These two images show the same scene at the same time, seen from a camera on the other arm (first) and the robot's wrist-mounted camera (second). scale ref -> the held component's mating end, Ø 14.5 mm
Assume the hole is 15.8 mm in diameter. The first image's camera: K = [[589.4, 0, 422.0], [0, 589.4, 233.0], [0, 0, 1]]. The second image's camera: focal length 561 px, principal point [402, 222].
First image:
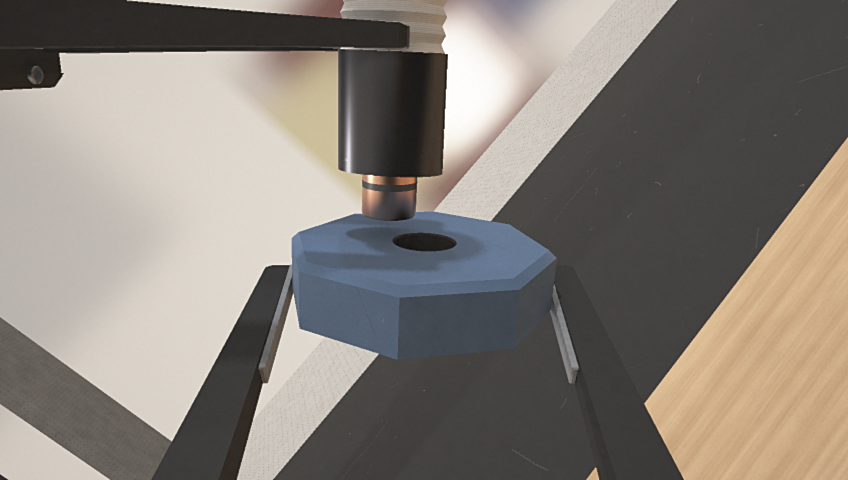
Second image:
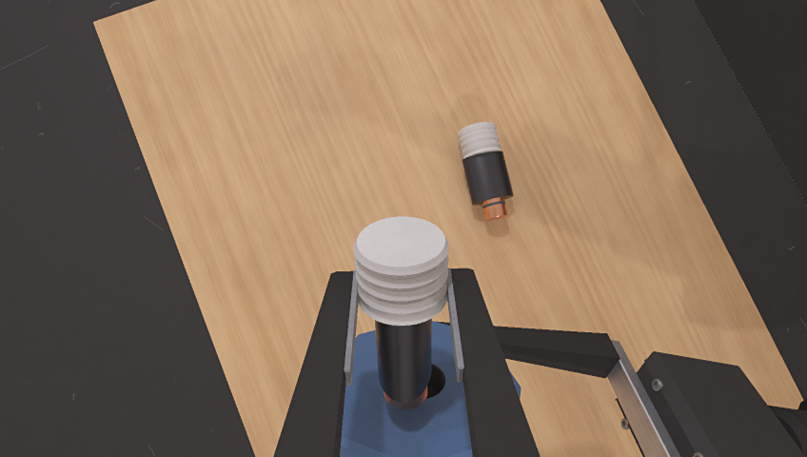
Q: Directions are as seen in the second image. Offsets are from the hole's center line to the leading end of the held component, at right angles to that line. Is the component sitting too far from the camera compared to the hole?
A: No
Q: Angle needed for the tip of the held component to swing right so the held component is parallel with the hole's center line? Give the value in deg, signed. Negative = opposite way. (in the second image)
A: 0
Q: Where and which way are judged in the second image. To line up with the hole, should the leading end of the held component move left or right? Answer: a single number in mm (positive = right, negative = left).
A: 5.5
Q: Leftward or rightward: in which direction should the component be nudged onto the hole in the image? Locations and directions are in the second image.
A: Rightward
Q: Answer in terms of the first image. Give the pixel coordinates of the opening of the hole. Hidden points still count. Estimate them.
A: [424, 241]
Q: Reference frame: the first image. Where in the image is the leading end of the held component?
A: [388, 214]
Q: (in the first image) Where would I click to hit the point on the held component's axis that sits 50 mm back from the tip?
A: [393, 15]
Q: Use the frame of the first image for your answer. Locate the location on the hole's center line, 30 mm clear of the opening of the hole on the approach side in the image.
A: [429, 124]
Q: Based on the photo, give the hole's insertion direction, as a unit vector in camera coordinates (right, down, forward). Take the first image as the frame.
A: [-0.04, 0.96, 0.27]
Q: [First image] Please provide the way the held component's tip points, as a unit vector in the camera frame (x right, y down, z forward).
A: [-0.04, 0.96, 0.27]
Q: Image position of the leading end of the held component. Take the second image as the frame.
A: [405, 392]
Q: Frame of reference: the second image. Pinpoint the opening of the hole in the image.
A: [421, 379]
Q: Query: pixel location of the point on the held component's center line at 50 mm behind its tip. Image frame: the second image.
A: [402, 271]
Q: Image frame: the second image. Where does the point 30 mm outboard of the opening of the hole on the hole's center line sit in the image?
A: [421, 314]
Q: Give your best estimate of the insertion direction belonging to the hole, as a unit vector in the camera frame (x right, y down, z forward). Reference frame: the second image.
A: [0.02, 0.84, 0.54]
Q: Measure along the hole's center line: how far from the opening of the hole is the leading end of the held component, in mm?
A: 5.3 mm
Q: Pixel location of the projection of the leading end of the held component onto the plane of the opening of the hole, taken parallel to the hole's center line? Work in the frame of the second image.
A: [406, 403]
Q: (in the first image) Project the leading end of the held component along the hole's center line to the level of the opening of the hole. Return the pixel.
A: [388, 233]
